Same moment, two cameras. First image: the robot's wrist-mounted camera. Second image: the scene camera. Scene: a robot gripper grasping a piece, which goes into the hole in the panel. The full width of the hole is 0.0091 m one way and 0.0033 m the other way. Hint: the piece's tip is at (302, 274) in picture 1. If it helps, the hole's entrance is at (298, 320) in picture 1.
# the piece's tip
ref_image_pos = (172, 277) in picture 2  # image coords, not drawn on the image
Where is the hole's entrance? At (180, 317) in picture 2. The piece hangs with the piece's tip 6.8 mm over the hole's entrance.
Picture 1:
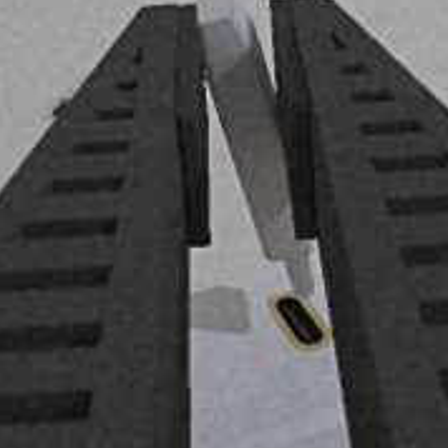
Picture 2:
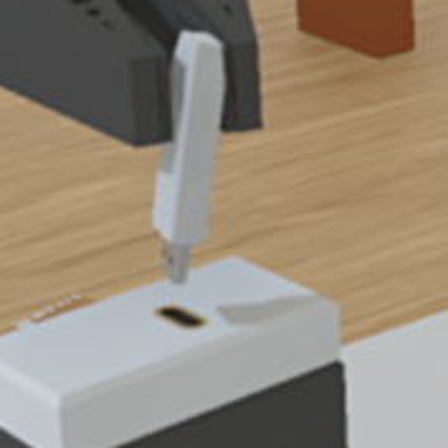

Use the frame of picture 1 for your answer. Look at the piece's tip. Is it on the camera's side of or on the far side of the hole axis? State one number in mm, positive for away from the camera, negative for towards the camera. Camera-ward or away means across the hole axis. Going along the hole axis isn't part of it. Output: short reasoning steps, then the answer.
Picture 1: tip at (302, 274), hole at (298, 320)
Picture 2: tip at (172, 277), hole at (180, 317)
Let g be the gap along the axis, d the offset away from picture 1's camera, and s the offset to the right in picture 1
s ≈ 0.8 mm
In picture 1 it looks 5.0 mm out along the axis: 0.77 g + 0.64 d = 5.0
In picture 2 it looks 6.3 mm out along the axis: 0.91 g - 0.4 d - 0.08 s = 6.3
Solving: g = 6.8 mm, d = -0.4 mm
Answer: -0.4
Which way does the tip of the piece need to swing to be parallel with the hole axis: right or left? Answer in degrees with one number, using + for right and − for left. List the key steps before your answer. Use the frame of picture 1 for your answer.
Tip at (302, 274)
30 mm back along its center line: (234, 63)
If it were straight, that would be at (287, 47)
The difference has a component of 52.9 px left
At about 9.09 px/mm, that's 52.9 / 9.09 = 5.8 mm
Its upper end leans asin(5.8 / 30) = 11° that way, so its tip points right
Answer: -11
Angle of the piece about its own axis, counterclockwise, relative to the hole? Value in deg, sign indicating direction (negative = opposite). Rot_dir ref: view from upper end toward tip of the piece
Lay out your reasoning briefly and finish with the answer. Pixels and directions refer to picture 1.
Across its tip, its midline runs from (292, 276) to (312, 272)
Matched to the hole, that would run from (293, 279) to (311, 269)
So it's rolled about 21° clockwise
Answer: -21
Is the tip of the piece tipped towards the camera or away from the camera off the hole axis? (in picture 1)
Away
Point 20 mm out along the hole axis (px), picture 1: (288, 177)
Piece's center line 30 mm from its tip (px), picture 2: (195, 88)
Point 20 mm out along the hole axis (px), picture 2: (173, 197)
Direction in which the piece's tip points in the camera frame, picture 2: [-0.12, 0.96, 0.23]
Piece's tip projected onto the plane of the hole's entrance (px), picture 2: (175, 317)
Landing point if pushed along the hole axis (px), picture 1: (305, 321)
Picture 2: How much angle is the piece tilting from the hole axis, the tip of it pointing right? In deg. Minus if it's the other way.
-10
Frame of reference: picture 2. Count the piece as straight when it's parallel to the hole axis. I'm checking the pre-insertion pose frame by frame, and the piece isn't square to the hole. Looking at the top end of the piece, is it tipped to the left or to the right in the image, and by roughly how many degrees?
To the right, about 10°
